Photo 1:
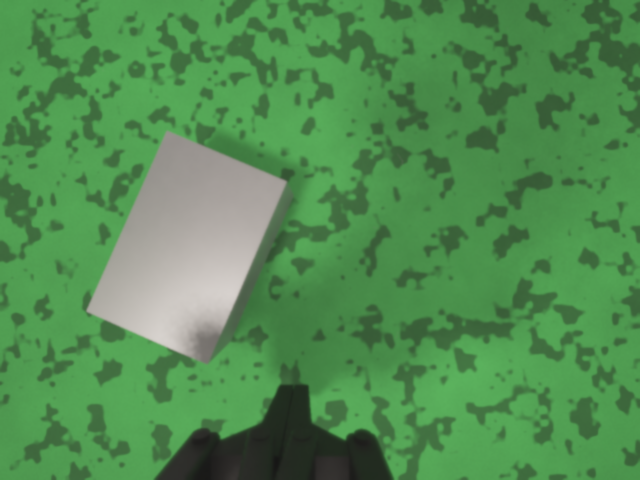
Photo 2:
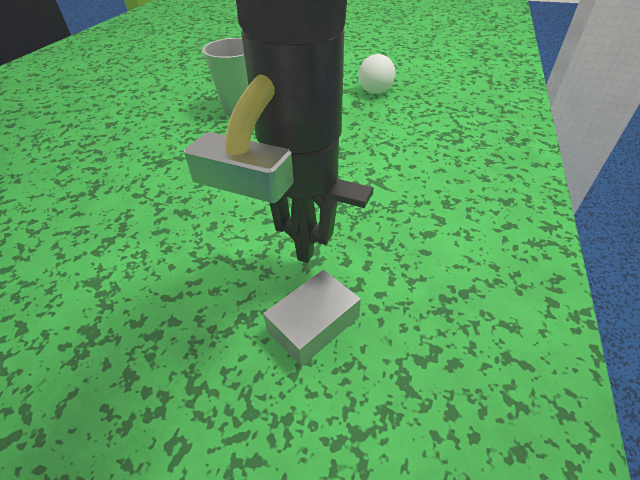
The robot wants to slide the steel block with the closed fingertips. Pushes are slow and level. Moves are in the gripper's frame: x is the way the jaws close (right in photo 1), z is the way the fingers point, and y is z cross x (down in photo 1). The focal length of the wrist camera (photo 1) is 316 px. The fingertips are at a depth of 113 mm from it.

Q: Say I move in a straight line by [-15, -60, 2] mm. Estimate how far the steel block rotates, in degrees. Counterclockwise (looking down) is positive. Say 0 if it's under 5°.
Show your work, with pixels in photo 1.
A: The push goes from [293, 402] to [253, 232].
In photo 1, it goes mostly up.
The center of mass is at [202, 246].
The push's line passes right of the center of mass.
Pushing up, right of the center of mass, turns it counterclockwise.
Answer: 23
